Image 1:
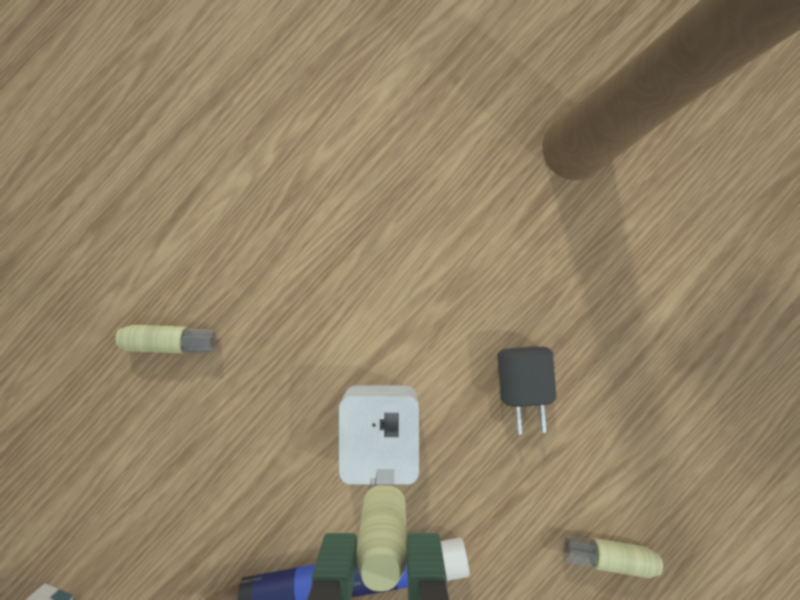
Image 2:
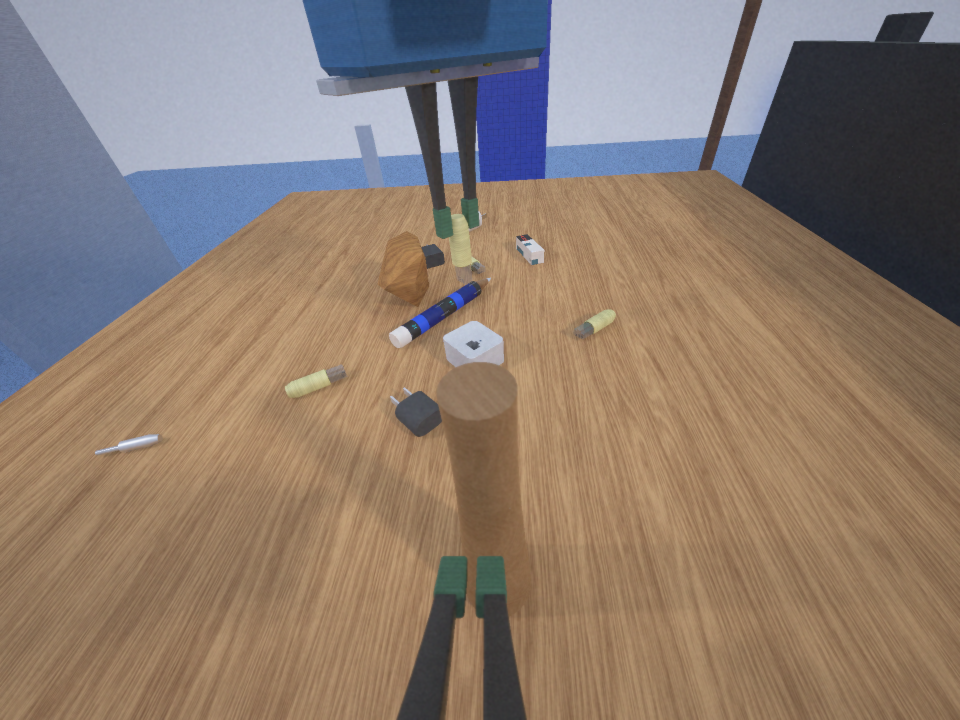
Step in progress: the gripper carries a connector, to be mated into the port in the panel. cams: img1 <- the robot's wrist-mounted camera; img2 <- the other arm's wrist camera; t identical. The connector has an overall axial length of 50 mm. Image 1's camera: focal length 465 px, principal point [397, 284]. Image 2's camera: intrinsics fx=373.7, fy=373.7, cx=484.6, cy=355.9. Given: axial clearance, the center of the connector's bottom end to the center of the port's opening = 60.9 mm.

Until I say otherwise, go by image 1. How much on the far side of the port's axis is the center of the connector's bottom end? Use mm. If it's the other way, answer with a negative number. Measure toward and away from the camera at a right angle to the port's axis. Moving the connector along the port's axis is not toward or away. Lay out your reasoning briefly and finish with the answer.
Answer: Image 1: tip at [385, 484], port at [391, 424]
Image 2: tip at [464, 281], port at [472, 345]
Let g be the gap along the axis, d the offset away from image 1's camera, and s the offset to the right in image 1
s ≈ -1.1 mm
In image 1 it looks 21.0 mm out along the axis: 0.29 g + 0.96 d + 0.01 s = 21.0
In image 2 it looks 49.9 mm out along the axis: 0.78 g + 0.53 d - 0.33 s = 49.9
Solving: g = 61.2 mm, d = 3.4 mm
So: +3.4

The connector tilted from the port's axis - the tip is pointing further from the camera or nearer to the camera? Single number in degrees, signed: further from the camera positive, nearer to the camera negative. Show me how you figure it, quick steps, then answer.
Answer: Tip at [385, 484]
30 mm back along its center line: [383, 530]
If it were straight, that would be at [383, 527]
The difference has a component of 3.0 px further from the camera
At about 3.3 px/mm, that's 3.0 / 3.3 = 0.9 mm
Its tail end leans asin(0.9 / 30) = 2° that way, so its tip points nearer to the camera
So: -2
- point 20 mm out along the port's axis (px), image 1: [390, 438]
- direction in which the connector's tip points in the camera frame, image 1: [0.00, -0.03, 1.00]
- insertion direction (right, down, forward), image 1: [0.00, 0.00, 1.00]
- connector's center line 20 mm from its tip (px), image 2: [461, 256]
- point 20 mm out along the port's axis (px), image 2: [470, 326]
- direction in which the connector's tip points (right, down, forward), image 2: [0.08, 0.77, 0.63]
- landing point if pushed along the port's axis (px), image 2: [471, 342]
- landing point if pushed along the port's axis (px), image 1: [388, 431]
